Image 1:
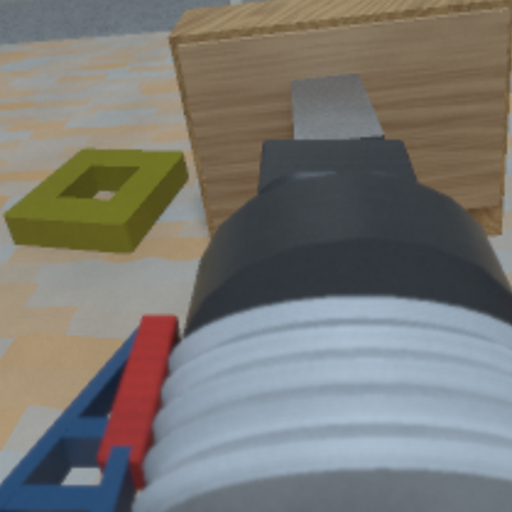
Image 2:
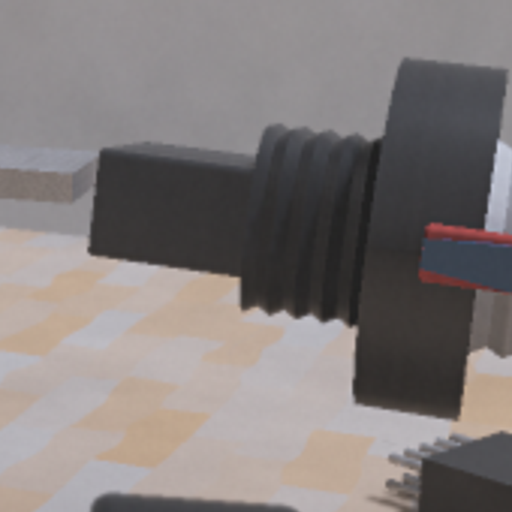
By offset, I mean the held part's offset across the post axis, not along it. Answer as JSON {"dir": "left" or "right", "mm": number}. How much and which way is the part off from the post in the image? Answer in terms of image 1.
{"dir": "left", "mm": 3}
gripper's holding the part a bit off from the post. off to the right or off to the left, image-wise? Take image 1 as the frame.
to the left
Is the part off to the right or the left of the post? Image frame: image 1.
It's off to the left.
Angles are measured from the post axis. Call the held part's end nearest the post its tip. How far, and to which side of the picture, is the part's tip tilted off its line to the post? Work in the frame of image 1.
3° to the right
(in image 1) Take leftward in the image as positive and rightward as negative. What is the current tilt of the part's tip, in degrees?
-3°
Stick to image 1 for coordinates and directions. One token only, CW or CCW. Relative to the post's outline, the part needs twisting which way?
CCW
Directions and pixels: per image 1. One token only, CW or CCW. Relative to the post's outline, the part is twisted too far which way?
CW
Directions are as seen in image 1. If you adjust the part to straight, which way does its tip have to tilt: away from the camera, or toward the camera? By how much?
Away from the camera, 3 degrees
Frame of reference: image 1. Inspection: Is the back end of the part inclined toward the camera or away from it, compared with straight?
The back end is inclined 3° away from the camera.
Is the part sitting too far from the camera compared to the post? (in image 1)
Yes
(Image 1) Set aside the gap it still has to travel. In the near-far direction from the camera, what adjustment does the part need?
Move it nearer the camera.
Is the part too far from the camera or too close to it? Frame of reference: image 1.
Too far from the camera, by 2 mm.
